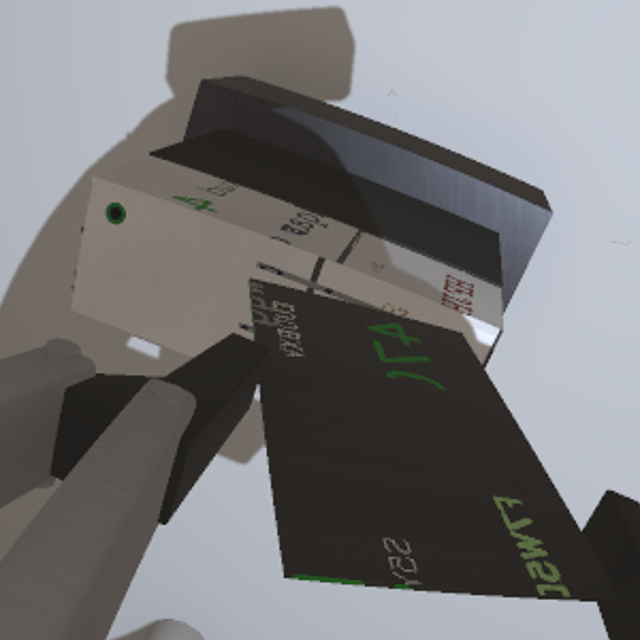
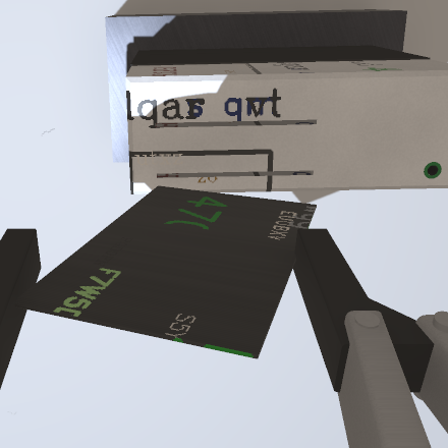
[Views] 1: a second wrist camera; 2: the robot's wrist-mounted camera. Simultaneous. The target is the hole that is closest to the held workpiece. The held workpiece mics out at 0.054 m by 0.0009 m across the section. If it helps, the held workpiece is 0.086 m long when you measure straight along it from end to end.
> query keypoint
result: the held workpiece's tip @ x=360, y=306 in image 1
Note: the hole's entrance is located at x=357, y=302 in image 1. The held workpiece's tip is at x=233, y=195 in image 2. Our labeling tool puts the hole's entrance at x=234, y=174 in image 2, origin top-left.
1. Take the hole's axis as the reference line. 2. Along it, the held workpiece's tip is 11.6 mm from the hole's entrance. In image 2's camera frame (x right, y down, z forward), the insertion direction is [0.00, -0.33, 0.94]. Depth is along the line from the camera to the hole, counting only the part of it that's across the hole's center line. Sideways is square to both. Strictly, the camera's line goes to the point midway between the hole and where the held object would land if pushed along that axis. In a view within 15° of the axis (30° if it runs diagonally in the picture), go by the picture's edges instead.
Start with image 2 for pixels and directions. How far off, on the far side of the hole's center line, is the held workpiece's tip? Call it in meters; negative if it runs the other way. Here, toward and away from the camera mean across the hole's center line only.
0.0032

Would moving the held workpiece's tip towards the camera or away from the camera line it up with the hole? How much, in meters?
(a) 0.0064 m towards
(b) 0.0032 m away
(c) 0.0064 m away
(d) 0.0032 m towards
d

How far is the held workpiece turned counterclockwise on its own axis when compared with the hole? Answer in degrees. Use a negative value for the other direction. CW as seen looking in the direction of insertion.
-1

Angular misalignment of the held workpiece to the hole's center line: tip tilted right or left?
Right
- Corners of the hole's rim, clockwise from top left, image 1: x=260, y=262, x=456, y=338, x=453, y=344, x=258, y=267
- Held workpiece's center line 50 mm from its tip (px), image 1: x=412, y=435
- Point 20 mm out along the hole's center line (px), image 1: x=342, y=332
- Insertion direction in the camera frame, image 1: [0.08, -0.52, 0.85]
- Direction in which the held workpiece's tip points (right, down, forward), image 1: [-0.26, -0.61, 0.75]
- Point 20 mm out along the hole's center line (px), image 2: x=242, y=192
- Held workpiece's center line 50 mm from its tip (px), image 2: x=184, y=256
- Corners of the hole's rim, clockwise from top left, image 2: x=158, y=173, x=311, y=170, x=311, y=174, x=158, y=178
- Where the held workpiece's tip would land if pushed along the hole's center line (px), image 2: x=230, y=185
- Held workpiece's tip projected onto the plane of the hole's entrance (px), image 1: x=368, y=290

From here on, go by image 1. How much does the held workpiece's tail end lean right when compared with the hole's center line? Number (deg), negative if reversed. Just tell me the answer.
21
